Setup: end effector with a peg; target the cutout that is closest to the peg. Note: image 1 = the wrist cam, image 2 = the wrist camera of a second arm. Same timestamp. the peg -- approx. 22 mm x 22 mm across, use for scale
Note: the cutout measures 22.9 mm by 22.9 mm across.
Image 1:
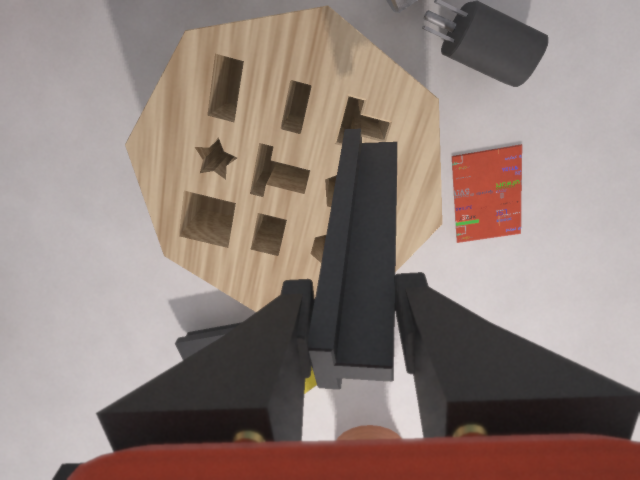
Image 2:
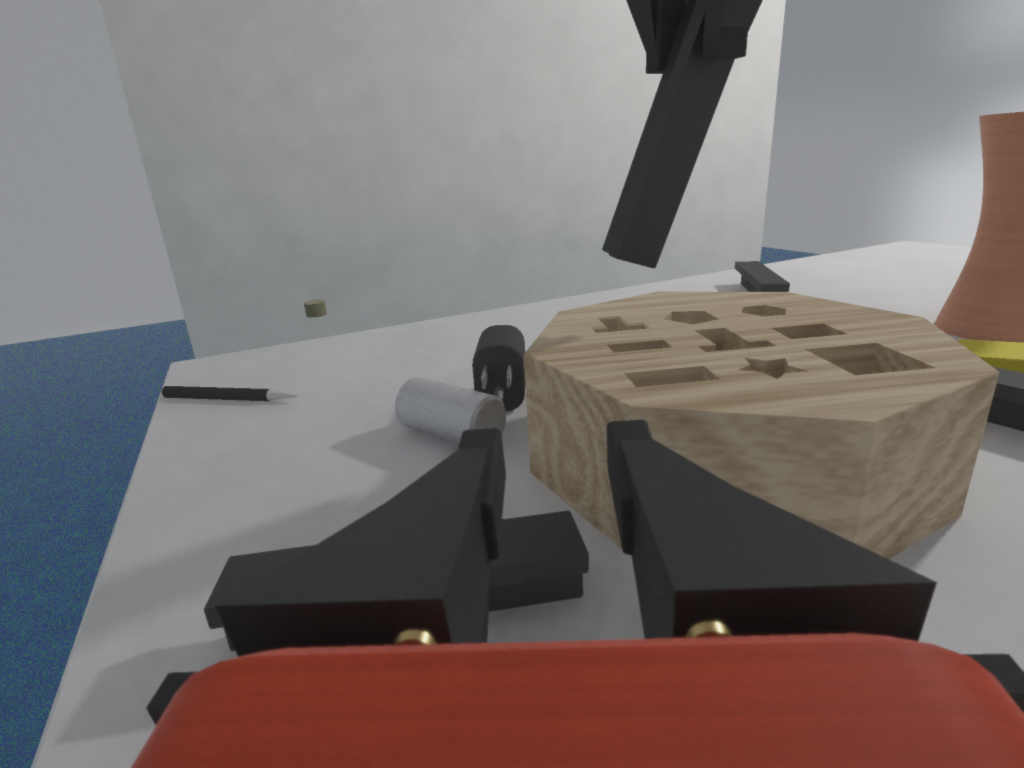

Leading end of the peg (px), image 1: (372, 149)
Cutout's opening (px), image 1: (364, 125)
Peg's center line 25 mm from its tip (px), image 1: (368, 185)
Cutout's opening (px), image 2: (615, 323)
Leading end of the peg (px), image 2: (621, 258)
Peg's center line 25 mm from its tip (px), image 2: (641, 202)
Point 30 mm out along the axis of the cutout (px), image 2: (615, 257)
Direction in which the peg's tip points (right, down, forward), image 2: [-0.29, 0.91, 0.31]
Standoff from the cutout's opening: 29.0 mm
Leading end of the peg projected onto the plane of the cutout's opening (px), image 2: (621, 321)
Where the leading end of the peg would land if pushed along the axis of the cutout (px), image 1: (368, 134)
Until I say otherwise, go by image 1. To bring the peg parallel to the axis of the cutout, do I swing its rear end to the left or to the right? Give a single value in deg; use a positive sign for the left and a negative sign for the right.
-5
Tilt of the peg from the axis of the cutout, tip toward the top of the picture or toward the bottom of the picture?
Up
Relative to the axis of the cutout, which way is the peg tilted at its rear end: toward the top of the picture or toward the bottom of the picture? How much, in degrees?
19 deg down
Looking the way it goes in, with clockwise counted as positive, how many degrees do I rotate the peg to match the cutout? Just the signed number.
+19
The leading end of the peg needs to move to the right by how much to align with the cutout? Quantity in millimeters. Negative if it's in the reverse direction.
-2.0
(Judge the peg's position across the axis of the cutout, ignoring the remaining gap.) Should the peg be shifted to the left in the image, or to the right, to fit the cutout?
It should be shifted to the left.
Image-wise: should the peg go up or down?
Up
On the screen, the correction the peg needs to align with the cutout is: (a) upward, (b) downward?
(a) upward
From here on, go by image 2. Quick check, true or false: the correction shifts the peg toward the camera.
True
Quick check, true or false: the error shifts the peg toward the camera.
False
